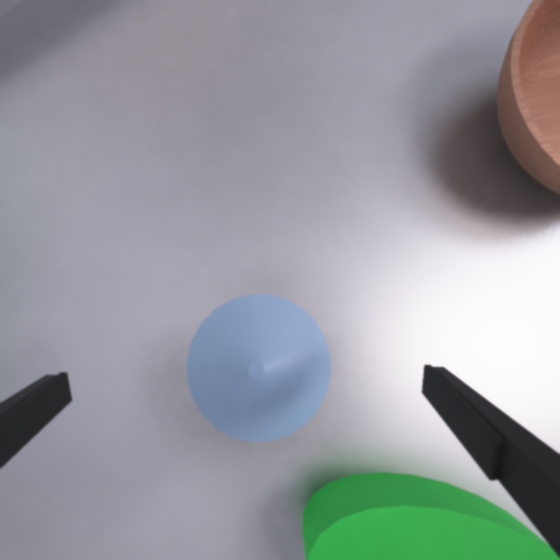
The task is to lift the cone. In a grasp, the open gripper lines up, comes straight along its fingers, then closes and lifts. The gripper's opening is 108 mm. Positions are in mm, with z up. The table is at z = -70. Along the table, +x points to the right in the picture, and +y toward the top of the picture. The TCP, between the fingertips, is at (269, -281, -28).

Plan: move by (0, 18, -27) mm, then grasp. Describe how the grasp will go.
The fingers miss it, and close on air.

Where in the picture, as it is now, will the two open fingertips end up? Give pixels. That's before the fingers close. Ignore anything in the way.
(117, 324) and (389, 318)

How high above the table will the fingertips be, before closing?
15 mm
